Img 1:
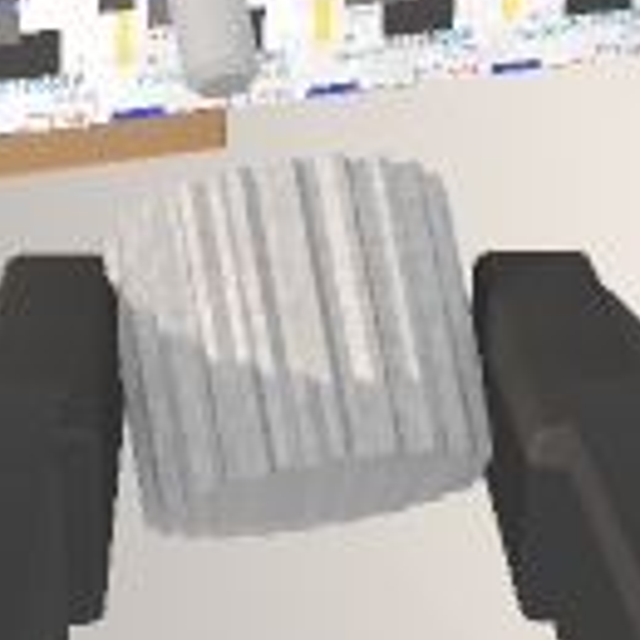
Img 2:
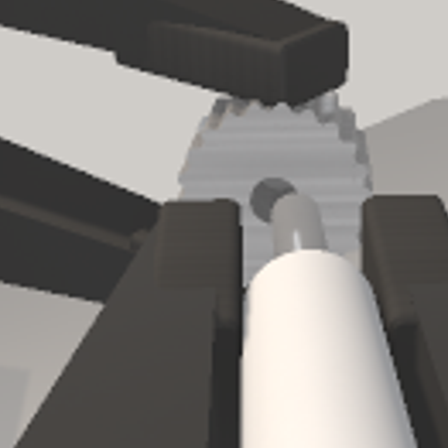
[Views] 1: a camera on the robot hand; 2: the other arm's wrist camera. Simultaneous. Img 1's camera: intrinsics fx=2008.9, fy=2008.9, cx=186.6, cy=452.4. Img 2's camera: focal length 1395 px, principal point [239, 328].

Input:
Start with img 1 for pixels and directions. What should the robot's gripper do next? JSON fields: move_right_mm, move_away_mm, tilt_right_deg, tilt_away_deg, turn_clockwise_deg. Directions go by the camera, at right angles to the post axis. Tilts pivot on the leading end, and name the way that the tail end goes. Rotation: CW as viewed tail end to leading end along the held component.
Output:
{"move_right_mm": -1.6, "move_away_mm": 2.3, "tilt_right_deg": 1, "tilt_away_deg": -3, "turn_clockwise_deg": 0}
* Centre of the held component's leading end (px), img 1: [272, 221]
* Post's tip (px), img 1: [224, 86]
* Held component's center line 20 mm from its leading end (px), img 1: [319, 481]
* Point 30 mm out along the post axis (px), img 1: [297, 453]
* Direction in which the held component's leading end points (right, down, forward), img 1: [-0.16, -0.96, 0.22]
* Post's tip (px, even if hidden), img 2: [295, 215]
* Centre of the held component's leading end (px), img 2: [274, 200]
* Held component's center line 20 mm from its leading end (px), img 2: [279, 164]
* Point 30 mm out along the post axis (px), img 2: [288, 161]
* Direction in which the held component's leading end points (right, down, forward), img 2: [-0.06, 0.35, -0.93]
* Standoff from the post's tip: 12.7 mm
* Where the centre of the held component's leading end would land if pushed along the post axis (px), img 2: [276, 226]
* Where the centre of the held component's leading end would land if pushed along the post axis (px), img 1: [242, 69]
